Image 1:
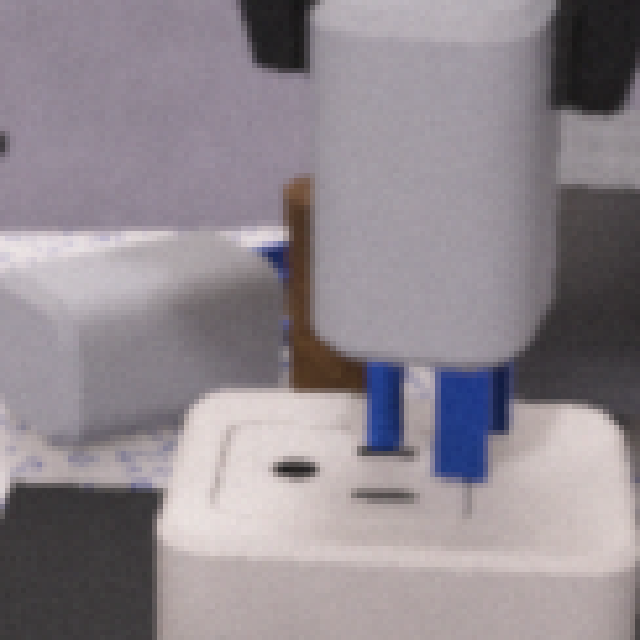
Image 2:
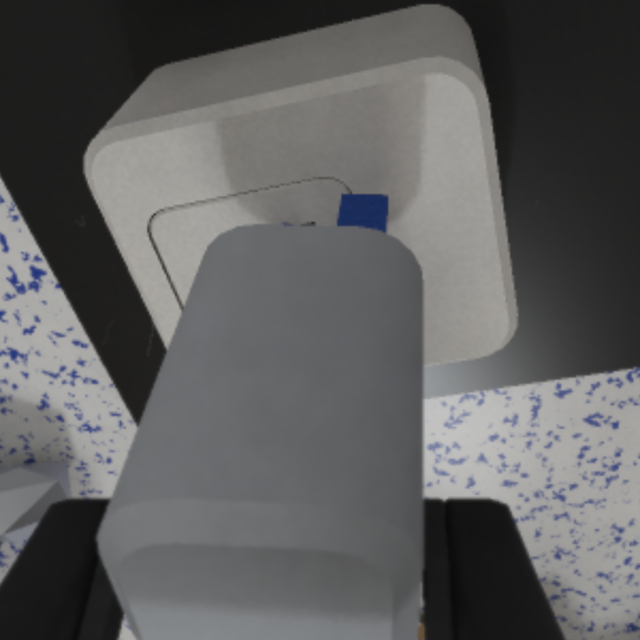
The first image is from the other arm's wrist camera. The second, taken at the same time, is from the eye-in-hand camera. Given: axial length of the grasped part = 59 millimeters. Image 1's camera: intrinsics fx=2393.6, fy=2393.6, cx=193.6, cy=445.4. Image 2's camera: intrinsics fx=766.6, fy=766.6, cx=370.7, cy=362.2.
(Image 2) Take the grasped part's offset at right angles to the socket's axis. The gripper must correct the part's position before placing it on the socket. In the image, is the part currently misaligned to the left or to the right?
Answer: To the right
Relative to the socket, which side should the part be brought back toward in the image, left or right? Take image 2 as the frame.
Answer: Left
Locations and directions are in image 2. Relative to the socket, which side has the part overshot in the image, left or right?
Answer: Right
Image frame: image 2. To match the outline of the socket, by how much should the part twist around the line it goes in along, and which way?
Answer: Anticlockwise, 13°.
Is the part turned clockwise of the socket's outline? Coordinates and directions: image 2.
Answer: Yes.
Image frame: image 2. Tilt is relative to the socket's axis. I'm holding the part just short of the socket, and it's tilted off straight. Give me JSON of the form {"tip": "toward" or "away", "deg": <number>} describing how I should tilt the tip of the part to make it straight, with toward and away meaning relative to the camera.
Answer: {"tip": "away", "deg": 5}
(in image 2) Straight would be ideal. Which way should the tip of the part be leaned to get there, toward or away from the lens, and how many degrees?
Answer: Away from the lens, 5°
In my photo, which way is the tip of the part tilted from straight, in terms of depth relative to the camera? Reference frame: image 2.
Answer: Toward the camera
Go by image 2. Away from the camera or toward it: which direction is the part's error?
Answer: Toward the camera.
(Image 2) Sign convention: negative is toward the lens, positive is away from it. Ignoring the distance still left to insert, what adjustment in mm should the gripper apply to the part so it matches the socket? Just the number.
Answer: 9.8
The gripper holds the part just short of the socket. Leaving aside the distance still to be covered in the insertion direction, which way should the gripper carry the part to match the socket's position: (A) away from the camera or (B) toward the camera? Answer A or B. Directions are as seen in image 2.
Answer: A
